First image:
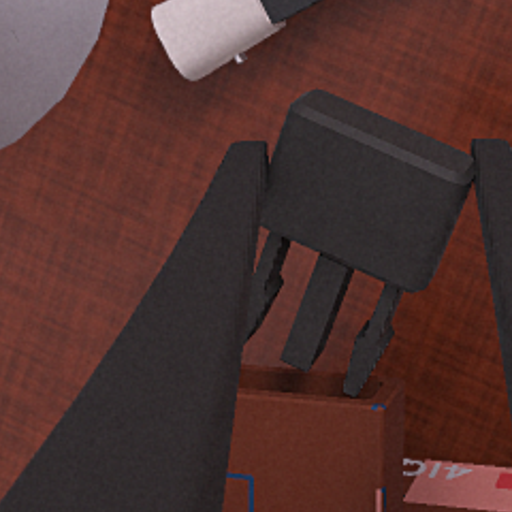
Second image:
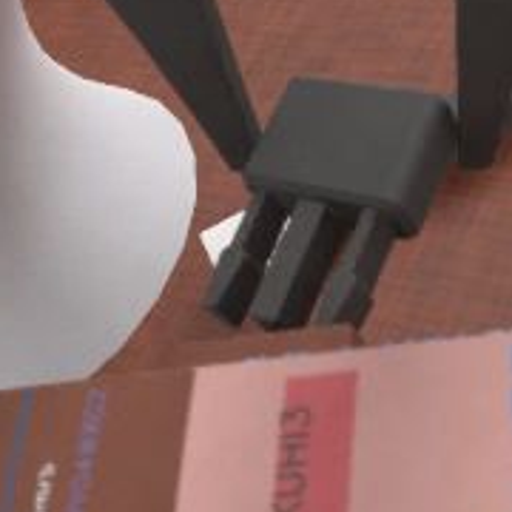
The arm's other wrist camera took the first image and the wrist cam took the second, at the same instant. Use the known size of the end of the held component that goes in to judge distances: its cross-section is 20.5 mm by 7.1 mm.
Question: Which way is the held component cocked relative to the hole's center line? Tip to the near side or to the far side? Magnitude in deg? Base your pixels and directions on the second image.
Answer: far side, 16°
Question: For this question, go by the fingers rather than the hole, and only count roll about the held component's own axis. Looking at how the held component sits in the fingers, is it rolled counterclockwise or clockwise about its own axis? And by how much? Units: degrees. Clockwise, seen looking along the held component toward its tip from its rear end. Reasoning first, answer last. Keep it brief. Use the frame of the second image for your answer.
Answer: Across its tip, its midline runs from (214, 315) to (335, 347)
Square in the fingers, that would run from (206, 307) to (341, 355)
So it's rolled about 17° clockwise
So: clockwise, 17°
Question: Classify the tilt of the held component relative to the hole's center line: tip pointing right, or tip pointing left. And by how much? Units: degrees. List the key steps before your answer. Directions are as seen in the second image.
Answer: Tip at (272, 331)
30 mm back along its center line: (363, 128)
If it were straight, that would be at (298, 144)
The difference has a component of 60.1 px right
At about 7.37 px/mm, that's 60.1 / 7.37 = 8.2 mm
Its rear end leans asin(8.2 / 30) = 16° that way, so its tip points left
So: left, 16°
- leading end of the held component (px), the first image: (300, 357)
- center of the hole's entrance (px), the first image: (302, 383)
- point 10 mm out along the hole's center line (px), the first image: (302, 312)
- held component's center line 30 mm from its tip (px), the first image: (375, 162)
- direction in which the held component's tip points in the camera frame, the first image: [-0.34, 0.86, 0.37]
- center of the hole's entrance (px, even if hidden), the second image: (271, 358)
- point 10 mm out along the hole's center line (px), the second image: (279, 288)
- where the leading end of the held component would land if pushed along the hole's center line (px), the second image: (269, 357)
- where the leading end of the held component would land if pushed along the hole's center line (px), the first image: (300, 384)
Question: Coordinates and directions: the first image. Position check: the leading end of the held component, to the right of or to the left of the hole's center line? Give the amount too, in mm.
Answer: left, 0.2 mm
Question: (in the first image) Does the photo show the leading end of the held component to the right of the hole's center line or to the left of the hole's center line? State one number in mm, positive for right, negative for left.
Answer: -0.2
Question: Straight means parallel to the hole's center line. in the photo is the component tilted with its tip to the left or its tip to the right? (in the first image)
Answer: left
